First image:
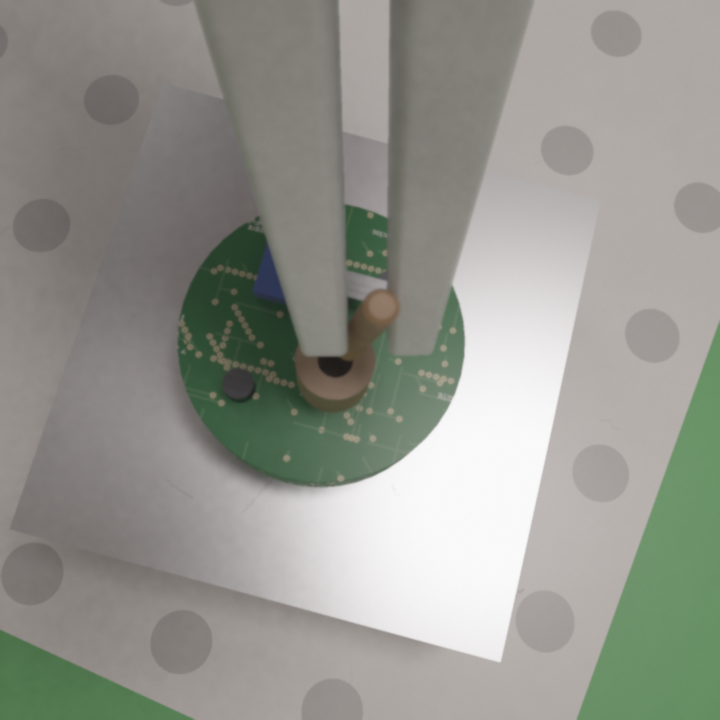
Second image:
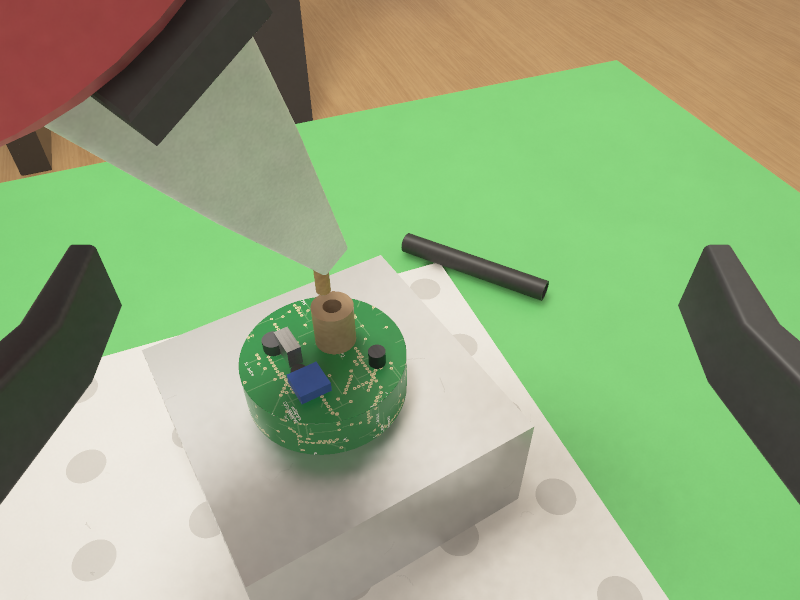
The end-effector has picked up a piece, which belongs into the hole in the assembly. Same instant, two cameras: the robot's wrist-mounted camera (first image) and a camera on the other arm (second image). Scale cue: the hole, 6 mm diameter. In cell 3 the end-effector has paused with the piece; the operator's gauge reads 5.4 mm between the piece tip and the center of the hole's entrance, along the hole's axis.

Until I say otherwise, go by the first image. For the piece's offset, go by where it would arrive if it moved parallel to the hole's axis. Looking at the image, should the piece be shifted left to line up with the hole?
Yes

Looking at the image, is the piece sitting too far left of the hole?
No

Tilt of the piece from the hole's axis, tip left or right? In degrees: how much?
Left, 5°

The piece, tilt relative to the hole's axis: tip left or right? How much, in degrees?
Left, 5°

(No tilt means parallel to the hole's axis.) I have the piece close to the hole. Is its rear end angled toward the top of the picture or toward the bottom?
Bottom

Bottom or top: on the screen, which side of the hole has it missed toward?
top

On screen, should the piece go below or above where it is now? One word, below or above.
below
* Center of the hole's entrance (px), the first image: (335, 360)
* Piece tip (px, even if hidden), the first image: (348, 346)
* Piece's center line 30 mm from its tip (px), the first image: (378, 310)
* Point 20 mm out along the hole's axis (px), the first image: (338, 332)
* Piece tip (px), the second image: (323, 292)
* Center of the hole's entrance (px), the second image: (332, 306)
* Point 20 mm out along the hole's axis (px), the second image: (326, 257)
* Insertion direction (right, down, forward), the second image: [0.01, 0.71, 0.70]
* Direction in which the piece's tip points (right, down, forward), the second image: [0.03, 0.78, 0.62]
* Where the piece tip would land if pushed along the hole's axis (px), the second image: (325, 304)
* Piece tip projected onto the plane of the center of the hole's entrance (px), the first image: (347, 353)

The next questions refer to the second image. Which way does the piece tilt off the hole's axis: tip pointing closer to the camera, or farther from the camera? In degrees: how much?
Closer, 6°

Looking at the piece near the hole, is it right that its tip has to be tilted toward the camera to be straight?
No
